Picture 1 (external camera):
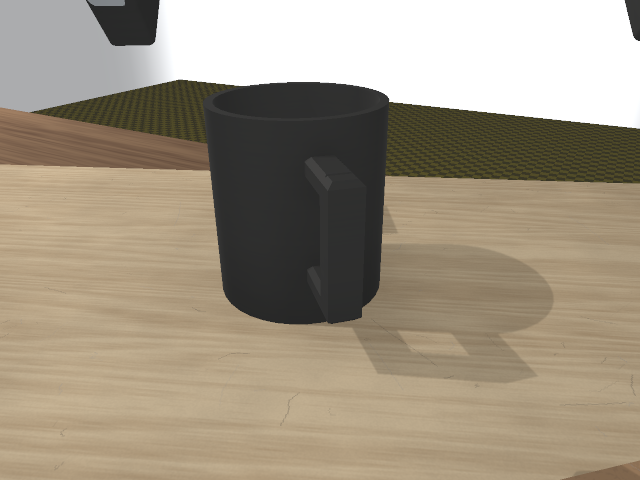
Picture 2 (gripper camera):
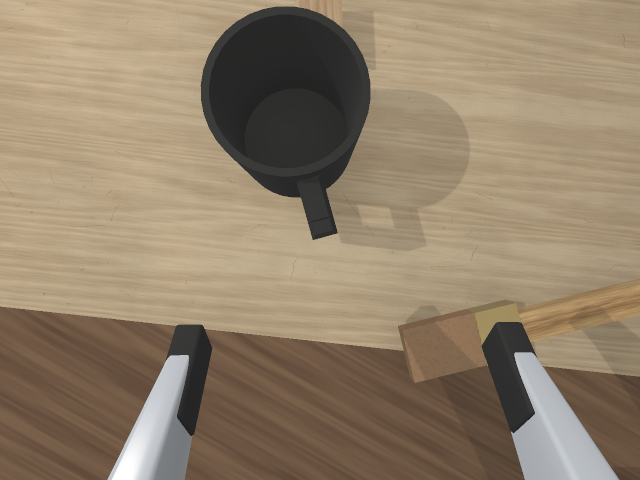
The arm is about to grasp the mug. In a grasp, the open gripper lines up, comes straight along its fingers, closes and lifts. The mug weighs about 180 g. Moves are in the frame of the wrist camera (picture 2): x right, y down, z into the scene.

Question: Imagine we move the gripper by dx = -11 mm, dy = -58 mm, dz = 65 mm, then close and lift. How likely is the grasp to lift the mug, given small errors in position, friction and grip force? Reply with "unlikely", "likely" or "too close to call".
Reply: likely

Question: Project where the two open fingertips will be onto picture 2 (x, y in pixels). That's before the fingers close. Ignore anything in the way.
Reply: (225, 186) and (407, 185)
